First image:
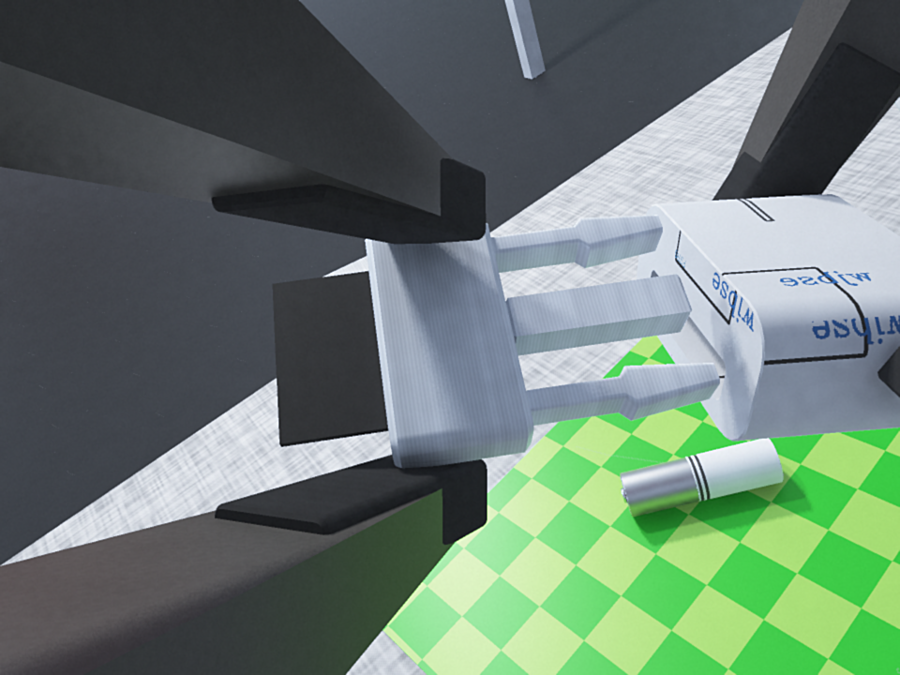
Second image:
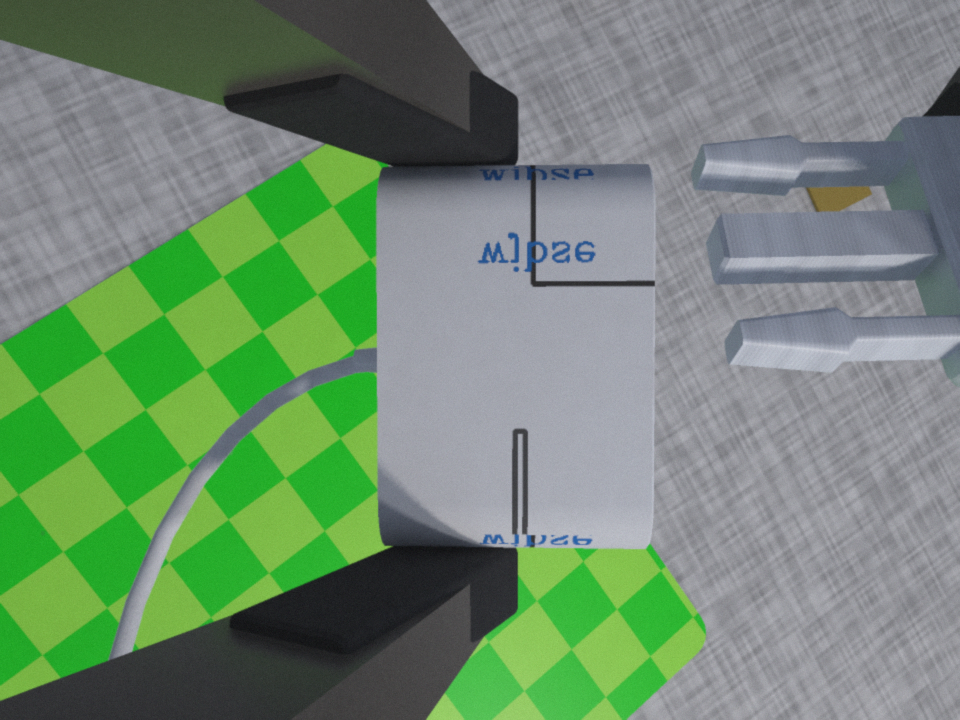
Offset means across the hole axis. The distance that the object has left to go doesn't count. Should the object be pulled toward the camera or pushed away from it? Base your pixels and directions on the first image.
pushed
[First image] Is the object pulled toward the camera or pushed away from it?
pulled
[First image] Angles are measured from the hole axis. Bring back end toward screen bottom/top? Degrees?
Toward screen top, 4°
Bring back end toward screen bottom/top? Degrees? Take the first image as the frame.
Toward screen top, 4°
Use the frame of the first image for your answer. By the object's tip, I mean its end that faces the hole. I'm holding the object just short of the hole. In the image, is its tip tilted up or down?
Up
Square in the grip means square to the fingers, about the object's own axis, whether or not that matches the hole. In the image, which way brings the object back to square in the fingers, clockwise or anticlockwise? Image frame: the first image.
clockwise
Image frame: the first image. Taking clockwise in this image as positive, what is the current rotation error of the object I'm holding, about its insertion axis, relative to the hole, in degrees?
+28°
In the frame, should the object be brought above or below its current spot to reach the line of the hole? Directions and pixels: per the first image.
Below
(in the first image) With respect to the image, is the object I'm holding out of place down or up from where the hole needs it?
up
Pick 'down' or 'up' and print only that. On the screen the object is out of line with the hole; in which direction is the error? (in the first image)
up
